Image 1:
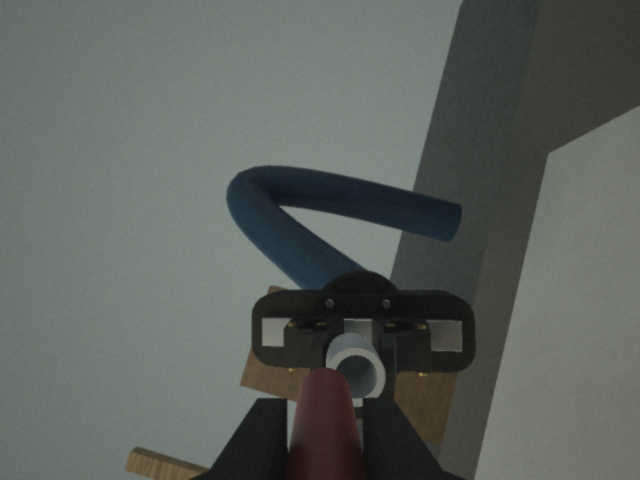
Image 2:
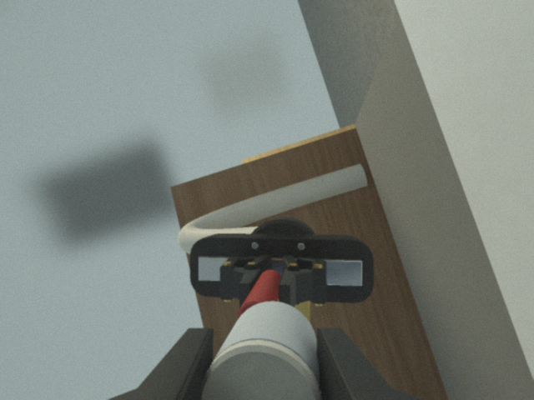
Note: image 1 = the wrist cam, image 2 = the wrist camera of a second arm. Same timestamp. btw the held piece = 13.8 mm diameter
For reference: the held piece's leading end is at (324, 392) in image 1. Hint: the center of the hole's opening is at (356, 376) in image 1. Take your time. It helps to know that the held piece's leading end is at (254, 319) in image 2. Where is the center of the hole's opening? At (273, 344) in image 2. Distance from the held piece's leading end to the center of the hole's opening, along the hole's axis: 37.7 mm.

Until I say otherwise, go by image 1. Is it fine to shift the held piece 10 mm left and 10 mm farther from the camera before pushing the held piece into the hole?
Not yet. That move goes the wrong way. Shift the held piece 10 mm right and 10 mm farther from the camera. Then slide it straight in.
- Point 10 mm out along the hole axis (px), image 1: (358, 386)
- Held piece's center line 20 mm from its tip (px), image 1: (325, 429)
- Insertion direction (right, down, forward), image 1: [0.01, 0.05, 1.00]
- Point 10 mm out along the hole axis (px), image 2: (277, 328)
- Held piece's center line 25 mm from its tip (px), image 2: (263, 299)
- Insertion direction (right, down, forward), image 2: [-0.13, -0.03, -0.99]
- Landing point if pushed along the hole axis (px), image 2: (229, 373)
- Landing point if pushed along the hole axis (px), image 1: (324, 354)
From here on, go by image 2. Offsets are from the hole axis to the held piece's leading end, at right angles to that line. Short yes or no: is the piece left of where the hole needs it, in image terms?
Yes
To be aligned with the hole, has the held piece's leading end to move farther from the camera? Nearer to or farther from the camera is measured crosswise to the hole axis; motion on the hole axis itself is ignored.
No
